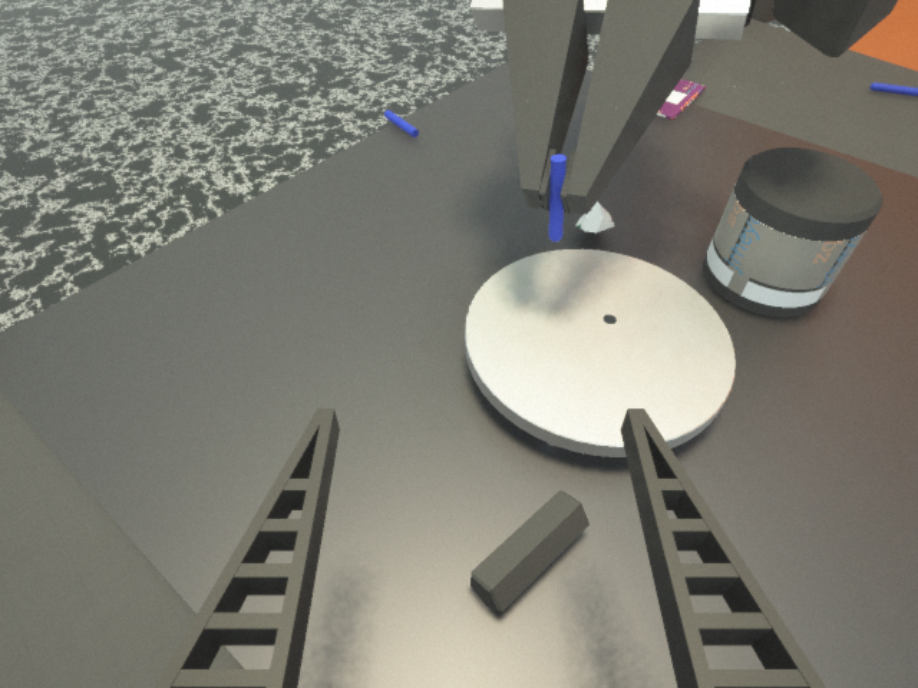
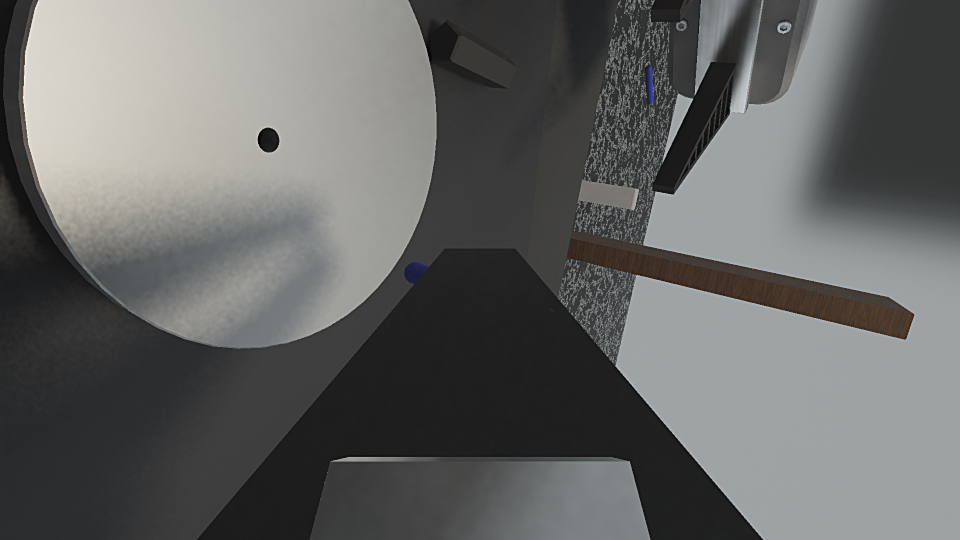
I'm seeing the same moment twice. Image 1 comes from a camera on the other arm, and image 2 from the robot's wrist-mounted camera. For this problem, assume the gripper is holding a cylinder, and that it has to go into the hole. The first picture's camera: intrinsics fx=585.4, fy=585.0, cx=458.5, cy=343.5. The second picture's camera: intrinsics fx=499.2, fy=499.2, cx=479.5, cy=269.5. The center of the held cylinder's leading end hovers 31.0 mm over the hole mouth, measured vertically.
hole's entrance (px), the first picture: (609,319)
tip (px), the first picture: (555,240)
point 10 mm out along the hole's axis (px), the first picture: (615,300)
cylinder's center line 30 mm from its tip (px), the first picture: (558,159)
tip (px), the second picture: (406,269)
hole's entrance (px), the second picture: (268,140)
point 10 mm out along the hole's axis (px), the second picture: (299,145)
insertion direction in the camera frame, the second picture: [-0.83, -0.23, 0.50]
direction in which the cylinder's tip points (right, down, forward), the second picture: [-0.84, -0.33, 0.44]
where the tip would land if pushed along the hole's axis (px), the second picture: (308,239)
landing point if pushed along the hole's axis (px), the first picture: (544,305)
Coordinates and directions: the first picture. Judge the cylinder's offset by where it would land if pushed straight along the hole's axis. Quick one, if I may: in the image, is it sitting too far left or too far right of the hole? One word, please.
left
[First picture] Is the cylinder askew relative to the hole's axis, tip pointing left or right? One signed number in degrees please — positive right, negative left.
6
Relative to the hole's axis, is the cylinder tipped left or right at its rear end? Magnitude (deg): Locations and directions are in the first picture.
left, 6 deg
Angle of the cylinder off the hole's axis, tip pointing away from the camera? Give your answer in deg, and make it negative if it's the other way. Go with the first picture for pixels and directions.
-1
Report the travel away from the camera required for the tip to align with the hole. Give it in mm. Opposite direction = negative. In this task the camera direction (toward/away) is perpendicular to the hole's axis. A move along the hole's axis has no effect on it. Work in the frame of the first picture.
0
